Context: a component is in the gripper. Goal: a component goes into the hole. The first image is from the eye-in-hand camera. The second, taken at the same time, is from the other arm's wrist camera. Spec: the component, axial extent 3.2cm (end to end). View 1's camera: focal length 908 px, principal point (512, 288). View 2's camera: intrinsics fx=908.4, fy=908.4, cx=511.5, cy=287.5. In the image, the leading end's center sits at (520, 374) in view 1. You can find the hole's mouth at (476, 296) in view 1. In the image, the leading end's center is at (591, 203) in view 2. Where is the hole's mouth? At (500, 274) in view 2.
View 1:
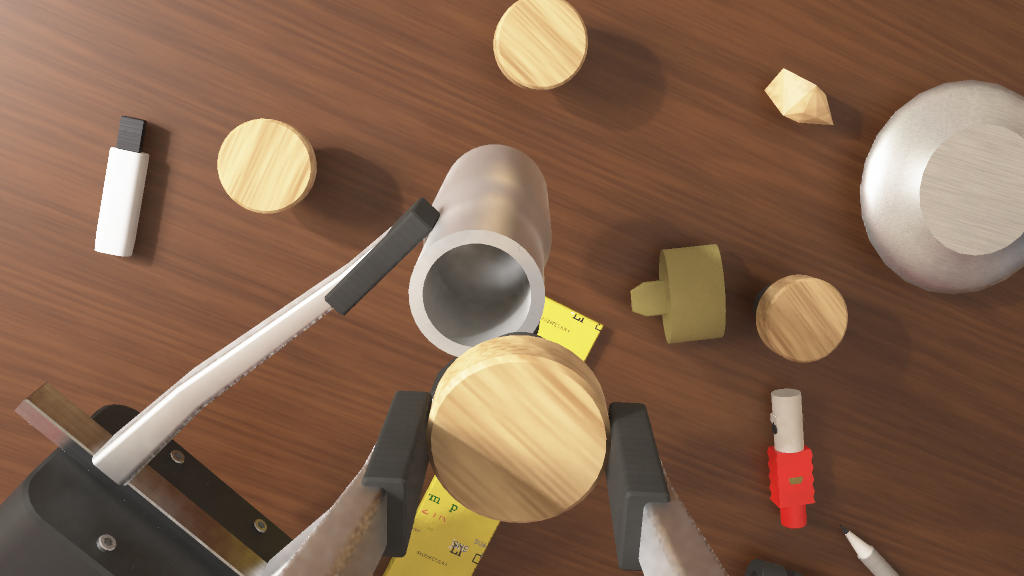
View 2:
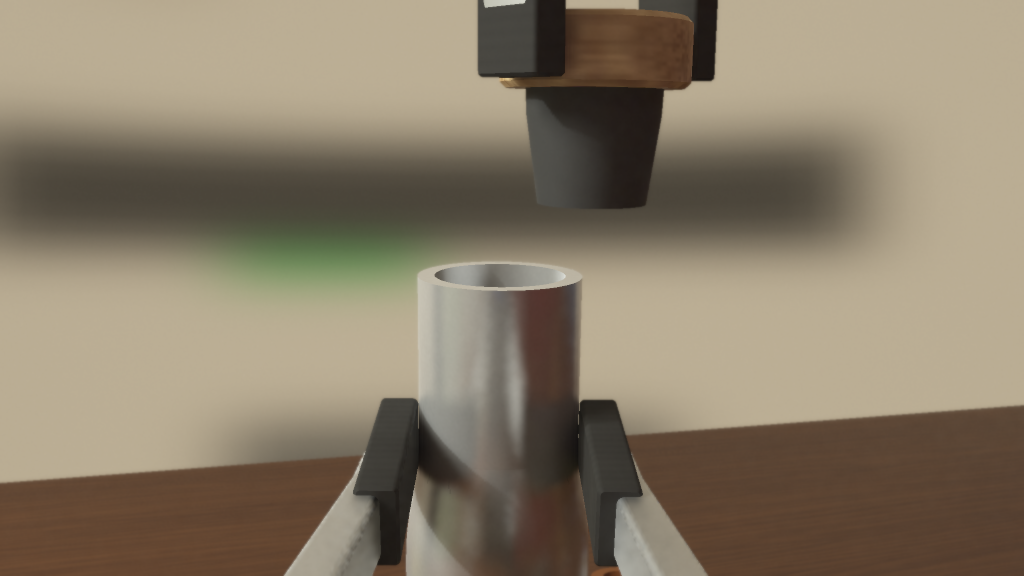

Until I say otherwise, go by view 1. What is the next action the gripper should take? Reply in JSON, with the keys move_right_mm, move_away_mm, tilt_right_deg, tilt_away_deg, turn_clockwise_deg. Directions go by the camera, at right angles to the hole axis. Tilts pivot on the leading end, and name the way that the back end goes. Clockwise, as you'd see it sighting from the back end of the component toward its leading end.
{"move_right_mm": -10.9, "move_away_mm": -12.0, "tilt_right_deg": 0, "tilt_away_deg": 0, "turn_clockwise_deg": 0}
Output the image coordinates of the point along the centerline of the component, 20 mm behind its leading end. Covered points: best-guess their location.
(519, 415)
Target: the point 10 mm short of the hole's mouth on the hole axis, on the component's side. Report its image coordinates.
(474, 310)
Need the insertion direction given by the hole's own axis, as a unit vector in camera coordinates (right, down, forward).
[0.02, -0.29, 0.96]
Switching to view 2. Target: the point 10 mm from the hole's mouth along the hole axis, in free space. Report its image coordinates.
(500, 220)
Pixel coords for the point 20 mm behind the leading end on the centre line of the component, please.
(594, 87)
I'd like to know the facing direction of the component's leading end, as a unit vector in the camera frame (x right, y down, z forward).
[-0.01, 0.98, 0.19]
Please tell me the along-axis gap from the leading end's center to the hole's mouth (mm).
13.4
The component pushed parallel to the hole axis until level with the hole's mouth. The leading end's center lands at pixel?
(589, 277)
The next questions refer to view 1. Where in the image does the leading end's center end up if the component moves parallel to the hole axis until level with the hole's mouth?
(520, 351)
